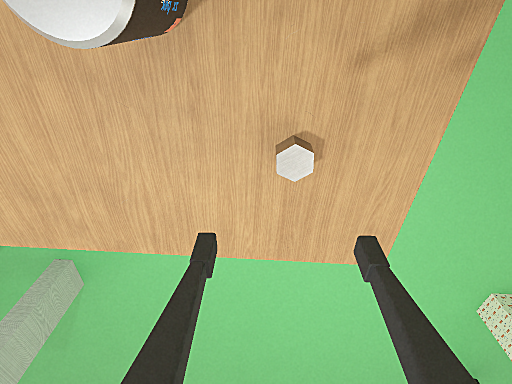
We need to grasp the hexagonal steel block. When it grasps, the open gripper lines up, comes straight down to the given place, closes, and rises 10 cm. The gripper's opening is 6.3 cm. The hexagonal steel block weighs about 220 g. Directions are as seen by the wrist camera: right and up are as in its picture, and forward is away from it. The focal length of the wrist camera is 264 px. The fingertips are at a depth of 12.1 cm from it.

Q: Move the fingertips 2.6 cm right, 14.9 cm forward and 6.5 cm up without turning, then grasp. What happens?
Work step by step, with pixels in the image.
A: Open fingertips: [263, 150] and [325, 150]
Their height above the table: 1.5 cm
Way in: clear.
The fingers overlap it by 0.8 cm from their tips.
Width at the pads: 3.7 cm
Once gripped, the pads press on it head-on.
Weight: about 220 g
Center of mass: [293, 158], 1.1 cm horizontally from the middle of where it's gripped
The pads can hold that.
Answer: It's held firmly, and lifts cleanly.
